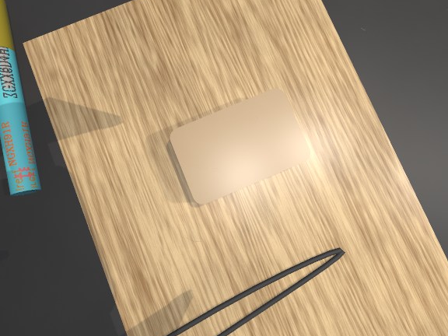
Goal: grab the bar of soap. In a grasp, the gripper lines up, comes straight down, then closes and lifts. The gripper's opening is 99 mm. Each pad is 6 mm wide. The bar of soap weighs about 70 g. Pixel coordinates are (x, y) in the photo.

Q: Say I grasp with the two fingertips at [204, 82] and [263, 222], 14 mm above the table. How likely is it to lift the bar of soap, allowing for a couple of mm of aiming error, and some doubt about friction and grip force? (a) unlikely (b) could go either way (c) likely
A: c
